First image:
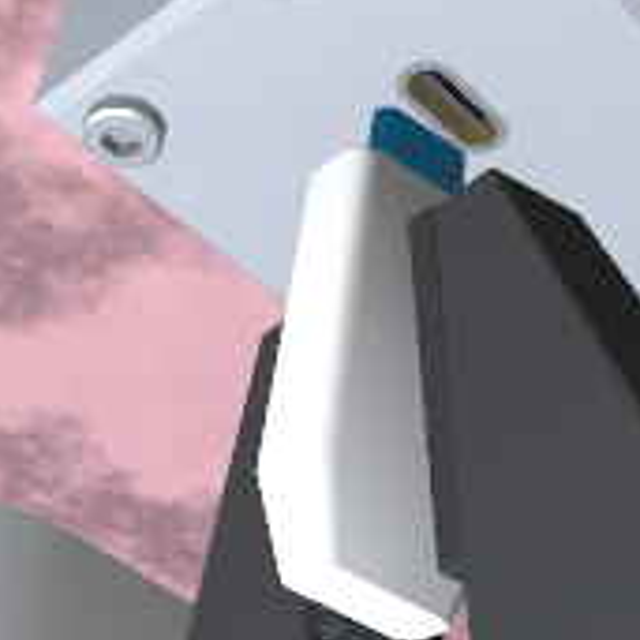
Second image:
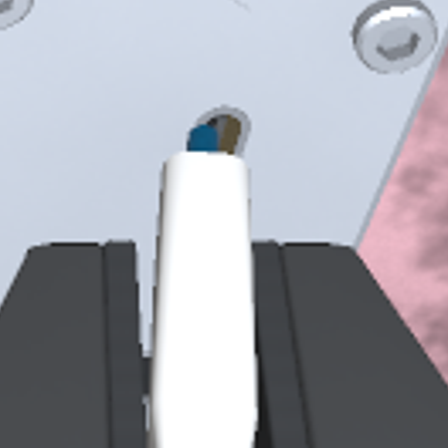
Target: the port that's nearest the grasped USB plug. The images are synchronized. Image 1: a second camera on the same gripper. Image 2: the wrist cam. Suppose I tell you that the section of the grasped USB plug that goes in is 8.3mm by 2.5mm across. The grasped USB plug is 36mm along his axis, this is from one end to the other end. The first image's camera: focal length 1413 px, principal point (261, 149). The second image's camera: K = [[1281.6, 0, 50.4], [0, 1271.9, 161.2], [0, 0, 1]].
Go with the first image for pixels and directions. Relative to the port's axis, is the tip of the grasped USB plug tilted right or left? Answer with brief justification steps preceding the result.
Tip at (419, 135)
30 mm back along its center line: (376, 503)
If it were straight, that would be at (412, 481)
The difference has a component of 36.9 px left
At about 17.01 px/mm, that's 36.9 / 17.01 = 2.2 mm
Its back end leans asin(2.2 / 30) = 4° that way, so its tip points right
Final answer: right
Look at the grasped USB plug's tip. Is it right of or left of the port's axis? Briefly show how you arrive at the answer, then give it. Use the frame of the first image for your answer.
Tip at (419, 135), port at (452, 109)
Gap along the axis ≈ 2.9 mm
Pushed straight in, it lands at (420, 109)
Its miss has a component of 32.5 px left
Scale that way ≈ 13.42 px/mm
Offset = 32.5 / 13.42 = 2.4 mm
Final answer: left
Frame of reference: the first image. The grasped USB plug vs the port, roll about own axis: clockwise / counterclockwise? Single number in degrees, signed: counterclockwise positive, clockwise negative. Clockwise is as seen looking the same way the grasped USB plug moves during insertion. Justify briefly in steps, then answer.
Across its tip, its midline runs from (377, 107) to (460, 162)
Matched to the port, that would run from (383, 103) to (454, 165)
So it's rolled about 9° counterclockwise
Final answer: 9
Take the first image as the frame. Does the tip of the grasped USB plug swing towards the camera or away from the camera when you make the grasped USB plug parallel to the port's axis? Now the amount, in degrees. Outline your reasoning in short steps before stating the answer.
Tip at (419, 135)
30 mm back along its center line: (376, 503)
If it were straight, that would be at (412, 481)
The difference has a component of 25.9 px away from the camera
At about 9.64 px/mm, that's 25.9 / 9.64 = 2.7 mm
Its back end leans asin(2.7 / 30) = 5° that way, so its tip points towards the camera
Final answer: 5° away
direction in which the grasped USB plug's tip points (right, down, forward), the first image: [0.16, -0.74, 0.65]
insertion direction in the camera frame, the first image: [0.10, -0.68, 0.73]
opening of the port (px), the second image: (214, 154)
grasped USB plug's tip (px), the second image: (200, 161)
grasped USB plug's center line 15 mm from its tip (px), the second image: (199, 294)
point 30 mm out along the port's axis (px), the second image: (266, 443)
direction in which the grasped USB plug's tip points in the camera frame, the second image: [0.09, -0.66, 0.75]
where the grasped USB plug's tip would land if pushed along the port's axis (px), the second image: (196, 138)
